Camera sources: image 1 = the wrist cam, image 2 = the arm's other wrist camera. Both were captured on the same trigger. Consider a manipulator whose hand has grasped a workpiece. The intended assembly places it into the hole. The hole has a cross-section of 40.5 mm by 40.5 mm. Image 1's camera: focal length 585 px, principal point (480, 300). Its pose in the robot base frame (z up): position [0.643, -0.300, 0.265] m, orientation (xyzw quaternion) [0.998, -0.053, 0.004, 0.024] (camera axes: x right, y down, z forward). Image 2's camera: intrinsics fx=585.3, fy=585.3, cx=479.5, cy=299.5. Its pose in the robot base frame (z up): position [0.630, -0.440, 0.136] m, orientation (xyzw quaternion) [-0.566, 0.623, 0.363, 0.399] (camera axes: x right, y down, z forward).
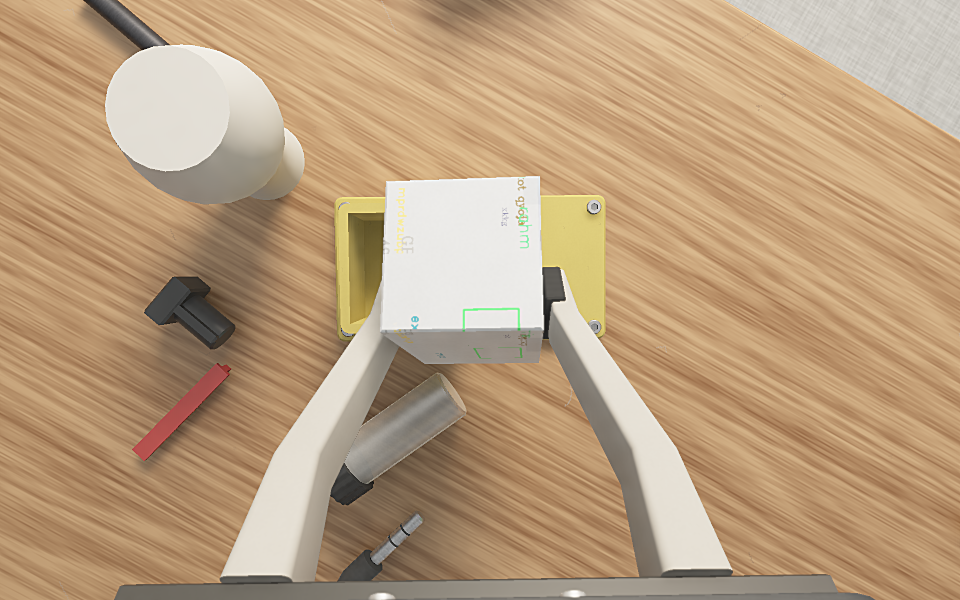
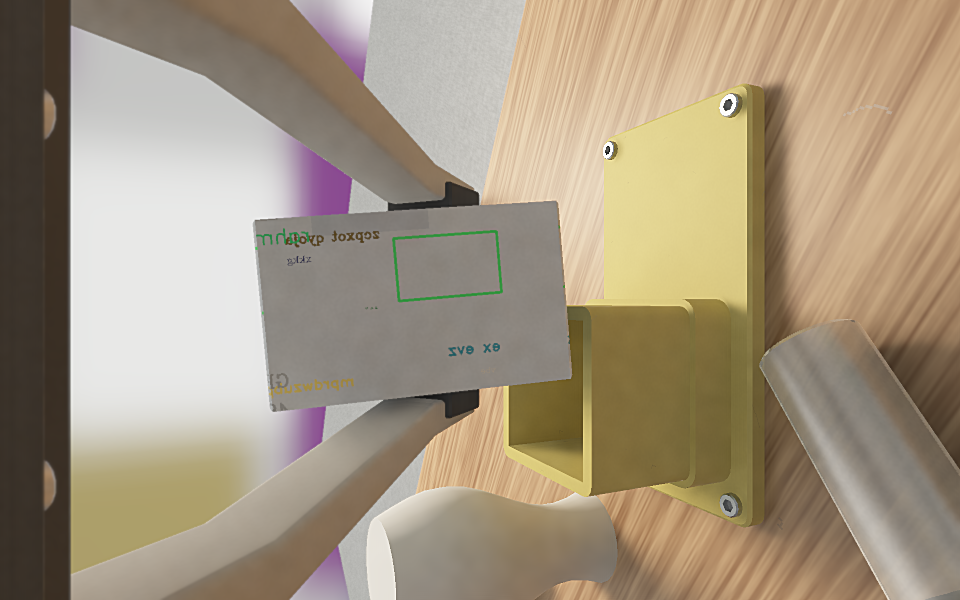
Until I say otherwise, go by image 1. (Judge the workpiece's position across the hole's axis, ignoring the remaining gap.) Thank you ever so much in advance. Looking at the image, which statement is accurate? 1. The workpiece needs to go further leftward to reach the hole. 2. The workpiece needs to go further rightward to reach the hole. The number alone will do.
1
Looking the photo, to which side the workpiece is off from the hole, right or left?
Right
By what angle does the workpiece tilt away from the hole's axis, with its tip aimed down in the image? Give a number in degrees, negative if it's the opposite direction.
16
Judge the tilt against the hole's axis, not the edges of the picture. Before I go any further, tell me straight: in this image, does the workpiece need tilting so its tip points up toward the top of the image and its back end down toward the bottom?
Yes
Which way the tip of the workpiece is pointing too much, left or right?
It points too much to the right.
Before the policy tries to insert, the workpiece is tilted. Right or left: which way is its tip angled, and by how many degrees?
Right, 5 degrees
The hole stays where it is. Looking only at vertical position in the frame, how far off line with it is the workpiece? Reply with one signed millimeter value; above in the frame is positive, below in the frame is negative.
-14.1 mm
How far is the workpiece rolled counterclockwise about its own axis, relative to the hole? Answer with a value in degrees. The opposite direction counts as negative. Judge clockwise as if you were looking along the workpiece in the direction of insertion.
0
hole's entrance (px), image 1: (404, 268)
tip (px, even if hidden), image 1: (481, 308)
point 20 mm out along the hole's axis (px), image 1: (397, 267)
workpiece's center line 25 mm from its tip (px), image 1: (475, 290)
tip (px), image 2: (542, 290)
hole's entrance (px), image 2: (541, 390)
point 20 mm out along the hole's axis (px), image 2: (476, 395)
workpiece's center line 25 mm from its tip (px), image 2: (444, 298)
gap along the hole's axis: 8.1 mm
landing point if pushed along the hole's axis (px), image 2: (570, 290)
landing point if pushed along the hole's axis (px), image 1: (481, 306)
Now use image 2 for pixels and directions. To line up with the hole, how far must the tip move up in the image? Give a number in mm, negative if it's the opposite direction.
-26.6
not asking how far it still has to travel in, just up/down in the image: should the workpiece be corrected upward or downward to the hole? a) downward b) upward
a
